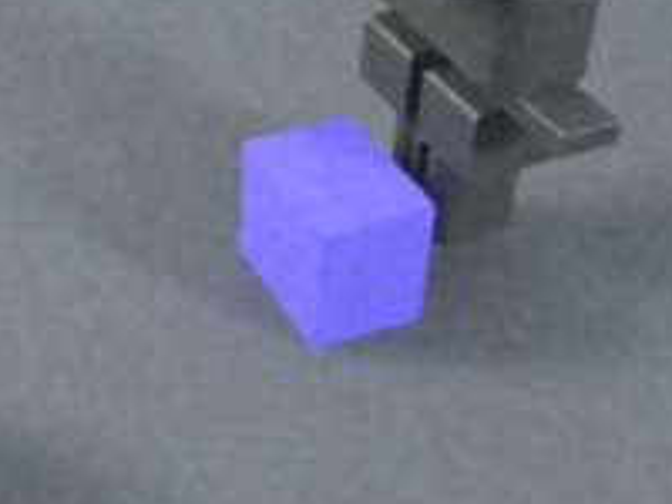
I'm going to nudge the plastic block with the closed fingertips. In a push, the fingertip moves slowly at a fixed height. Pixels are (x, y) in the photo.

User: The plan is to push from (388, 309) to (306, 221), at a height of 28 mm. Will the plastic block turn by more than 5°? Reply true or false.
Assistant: true
